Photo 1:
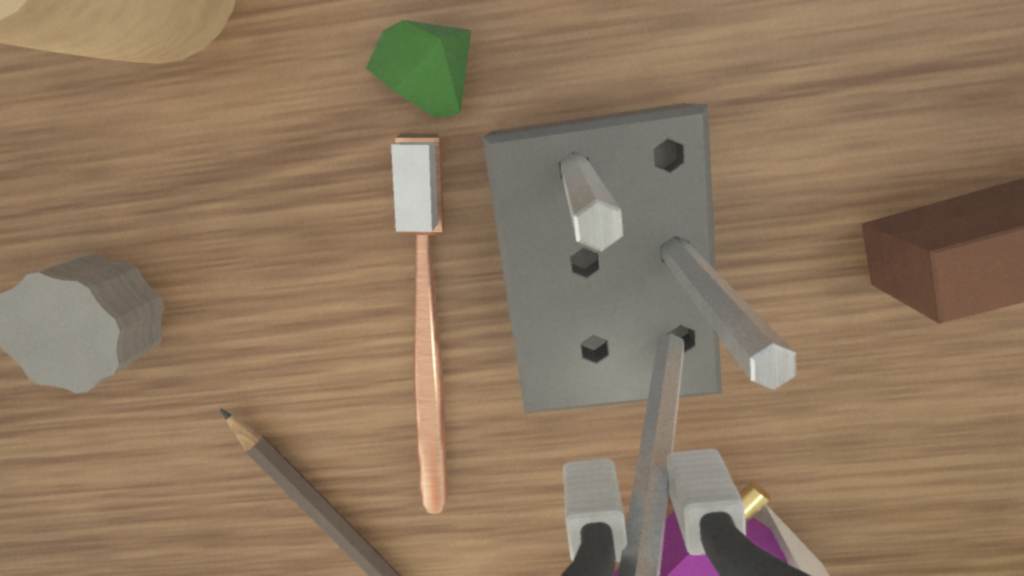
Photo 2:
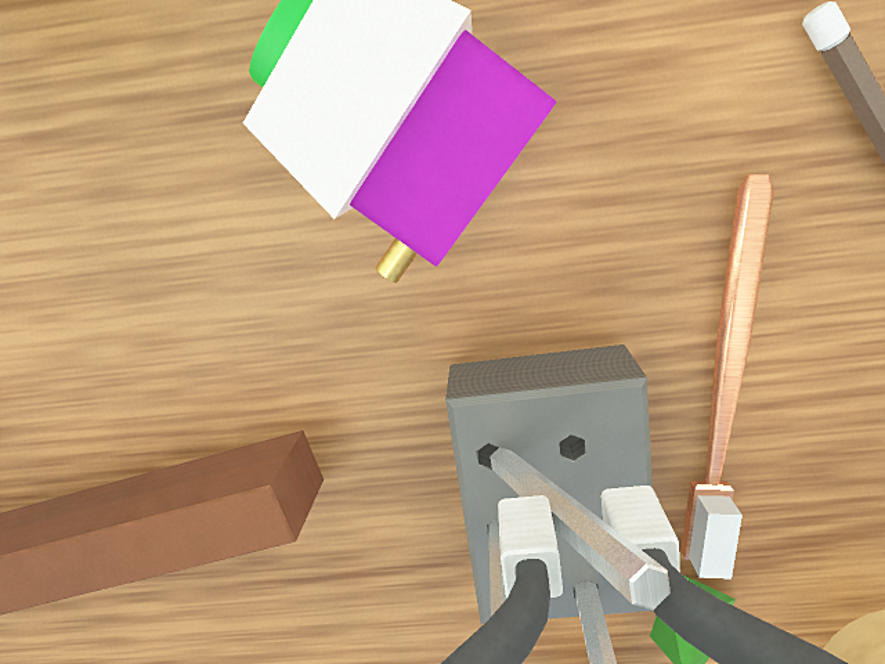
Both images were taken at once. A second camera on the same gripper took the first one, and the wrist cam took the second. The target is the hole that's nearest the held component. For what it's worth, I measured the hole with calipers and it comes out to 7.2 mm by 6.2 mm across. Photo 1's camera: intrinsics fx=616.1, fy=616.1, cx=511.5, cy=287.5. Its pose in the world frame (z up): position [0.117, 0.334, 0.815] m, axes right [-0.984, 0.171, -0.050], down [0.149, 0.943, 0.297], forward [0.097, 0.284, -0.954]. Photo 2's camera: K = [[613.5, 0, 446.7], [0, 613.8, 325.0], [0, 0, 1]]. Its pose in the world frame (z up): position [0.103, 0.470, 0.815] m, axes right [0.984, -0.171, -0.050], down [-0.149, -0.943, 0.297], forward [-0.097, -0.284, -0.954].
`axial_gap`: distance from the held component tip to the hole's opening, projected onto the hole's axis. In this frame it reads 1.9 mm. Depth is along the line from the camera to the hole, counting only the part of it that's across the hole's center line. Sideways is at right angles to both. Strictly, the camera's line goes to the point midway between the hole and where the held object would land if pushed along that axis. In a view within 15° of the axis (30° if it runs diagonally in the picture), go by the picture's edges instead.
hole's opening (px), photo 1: (681, 339)
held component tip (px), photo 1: (671, 343)
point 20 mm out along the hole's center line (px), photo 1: (702, 376)
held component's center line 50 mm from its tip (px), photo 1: (646, 521)
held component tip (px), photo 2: (501, 459)
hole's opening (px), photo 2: (490, 456)
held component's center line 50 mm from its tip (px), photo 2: (587, 533)
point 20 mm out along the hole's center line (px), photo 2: (491, 502)
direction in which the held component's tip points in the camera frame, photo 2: [-0.20, -0.03, 0.98]
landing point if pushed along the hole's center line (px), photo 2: (501, 455)
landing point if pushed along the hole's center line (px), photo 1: (669, 340)
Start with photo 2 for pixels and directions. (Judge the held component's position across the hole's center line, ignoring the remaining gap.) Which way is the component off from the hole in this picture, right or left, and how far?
Right, 2.8 mm
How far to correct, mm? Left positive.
2.8 mm
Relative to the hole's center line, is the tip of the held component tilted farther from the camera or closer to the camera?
farther
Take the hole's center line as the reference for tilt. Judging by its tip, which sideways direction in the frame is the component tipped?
Left
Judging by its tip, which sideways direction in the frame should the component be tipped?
Right
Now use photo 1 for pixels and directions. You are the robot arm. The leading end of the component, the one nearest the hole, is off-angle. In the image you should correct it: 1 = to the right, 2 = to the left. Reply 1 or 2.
2
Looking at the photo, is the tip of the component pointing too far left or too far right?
It's pointing too far right.
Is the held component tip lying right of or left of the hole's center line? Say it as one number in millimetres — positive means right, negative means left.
-2.6
